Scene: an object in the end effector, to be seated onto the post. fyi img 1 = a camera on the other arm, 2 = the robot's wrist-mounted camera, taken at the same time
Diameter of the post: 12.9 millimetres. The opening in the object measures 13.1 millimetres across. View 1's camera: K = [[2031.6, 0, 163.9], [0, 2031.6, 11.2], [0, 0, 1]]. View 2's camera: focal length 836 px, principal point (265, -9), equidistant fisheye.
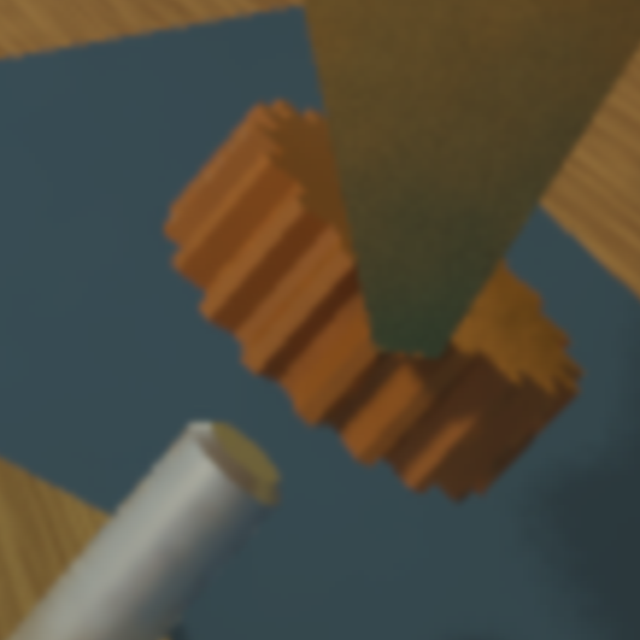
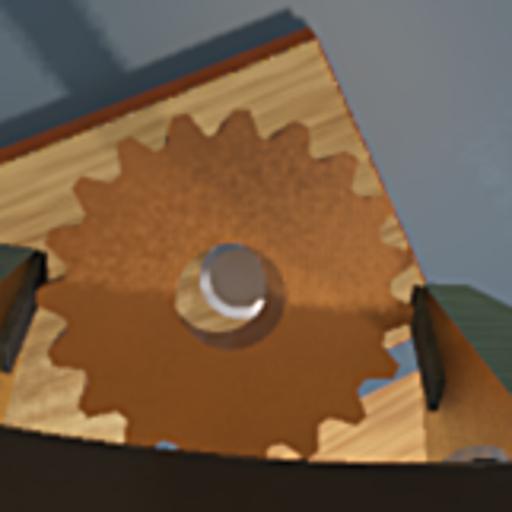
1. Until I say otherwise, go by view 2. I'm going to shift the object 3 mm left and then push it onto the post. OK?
Not yet. That move goes the wrong way. Swing the object's tail end 7 degrees left, pivoting on its leading end. Shift the object 3 mm right. Then push it straight on.
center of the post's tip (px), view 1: (245, 452)
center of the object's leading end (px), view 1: (328, 343)
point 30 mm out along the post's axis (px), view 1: (422, 246)
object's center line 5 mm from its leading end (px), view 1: (357, 311)
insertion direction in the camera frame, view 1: [-0.63, 0.77, 0.13]
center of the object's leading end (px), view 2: (218, 285)
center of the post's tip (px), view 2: (240, 278)
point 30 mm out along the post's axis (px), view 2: (242, 295)
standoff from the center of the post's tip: 15 mm
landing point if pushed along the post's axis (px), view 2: (220, 278)
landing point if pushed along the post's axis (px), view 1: (244, 441)
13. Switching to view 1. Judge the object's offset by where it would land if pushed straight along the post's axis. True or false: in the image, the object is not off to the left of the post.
False
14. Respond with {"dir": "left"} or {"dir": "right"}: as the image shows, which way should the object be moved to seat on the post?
{"dir": "right"}
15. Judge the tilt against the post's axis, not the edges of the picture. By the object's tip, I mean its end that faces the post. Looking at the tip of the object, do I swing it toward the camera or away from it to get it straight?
Toward
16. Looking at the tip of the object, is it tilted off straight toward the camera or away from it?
Away
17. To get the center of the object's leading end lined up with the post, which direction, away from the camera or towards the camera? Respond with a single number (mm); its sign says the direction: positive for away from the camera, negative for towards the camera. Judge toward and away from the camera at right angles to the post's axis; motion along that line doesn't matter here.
-3
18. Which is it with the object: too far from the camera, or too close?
Too far from the camera, 3 mm.
